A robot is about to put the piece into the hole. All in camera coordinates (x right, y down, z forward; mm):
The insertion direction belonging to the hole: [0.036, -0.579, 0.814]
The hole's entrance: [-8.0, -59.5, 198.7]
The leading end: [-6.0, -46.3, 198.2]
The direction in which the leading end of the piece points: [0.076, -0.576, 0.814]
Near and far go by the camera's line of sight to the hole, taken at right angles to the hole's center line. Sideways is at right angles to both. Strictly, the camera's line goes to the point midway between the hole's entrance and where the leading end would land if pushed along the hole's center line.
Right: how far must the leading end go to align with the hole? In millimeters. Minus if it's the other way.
-4
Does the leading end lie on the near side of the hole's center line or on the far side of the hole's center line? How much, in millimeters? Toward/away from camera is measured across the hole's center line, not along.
10 mm to the far side
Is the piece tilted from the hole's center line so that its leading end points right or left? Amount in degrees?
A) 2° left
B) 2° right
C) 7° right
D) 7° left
B
